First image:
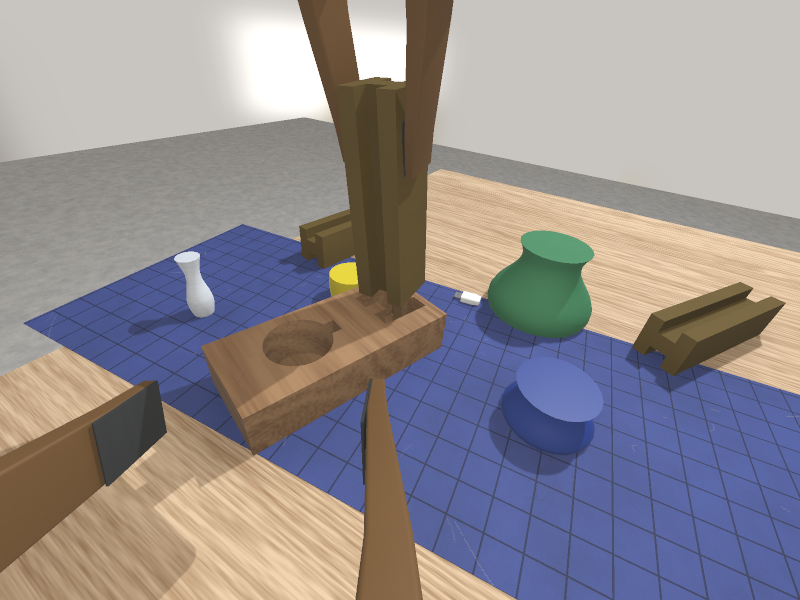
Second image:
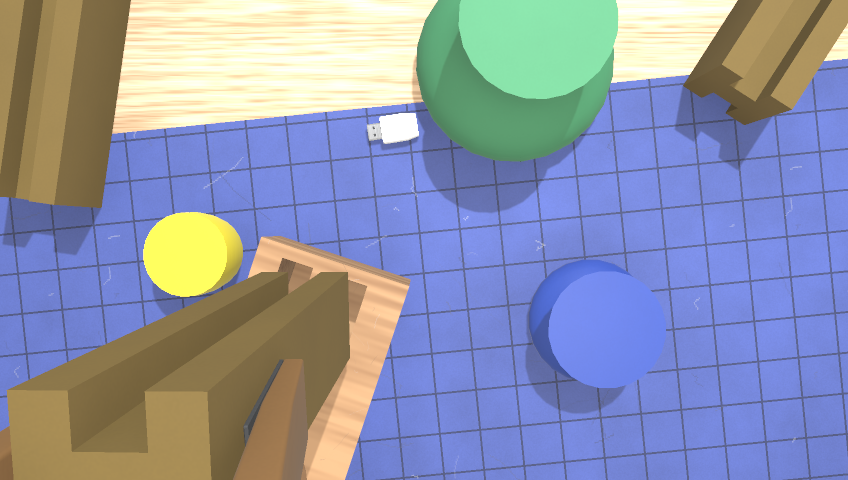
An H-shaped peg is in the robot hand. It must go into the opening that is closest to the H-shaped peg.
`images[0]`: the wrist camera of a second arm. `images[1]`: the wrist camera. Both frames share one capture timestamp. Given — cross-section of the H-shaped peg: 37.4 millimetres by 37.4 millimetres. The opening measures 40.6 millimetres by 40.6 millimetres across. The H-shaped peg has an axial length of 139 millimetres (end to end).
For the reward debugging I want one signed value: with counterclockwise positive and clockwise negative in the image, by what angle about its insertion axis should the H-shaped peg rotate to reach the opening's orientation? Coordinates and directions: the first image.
-19°

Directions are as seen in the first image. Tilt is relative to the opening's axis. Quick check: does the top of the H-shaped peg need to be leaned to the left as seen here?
No.

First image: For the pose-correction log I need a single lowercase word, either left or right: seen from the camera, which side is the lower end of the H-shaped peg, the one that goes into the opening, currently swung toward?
right

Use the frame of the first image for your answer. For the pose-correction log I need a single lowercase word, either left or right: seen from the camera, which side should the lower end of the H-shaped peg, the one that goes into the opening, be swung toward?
left

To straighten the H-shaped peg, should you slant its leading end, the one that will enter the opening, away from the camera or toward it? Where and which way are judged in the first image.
toward

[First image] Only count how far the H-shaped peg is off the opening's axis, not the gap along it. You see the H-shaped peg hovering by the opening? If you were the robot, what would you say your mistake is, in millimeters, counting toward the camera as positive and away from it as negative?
-1.2 mm

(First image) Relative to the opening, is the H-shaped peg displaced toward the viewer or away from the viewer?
Away from the viewer

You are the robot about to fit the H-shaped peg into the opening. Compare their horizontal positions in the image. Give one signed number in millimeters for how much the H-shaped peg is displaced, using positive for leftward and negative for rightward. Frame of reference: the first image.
-1.3 mm
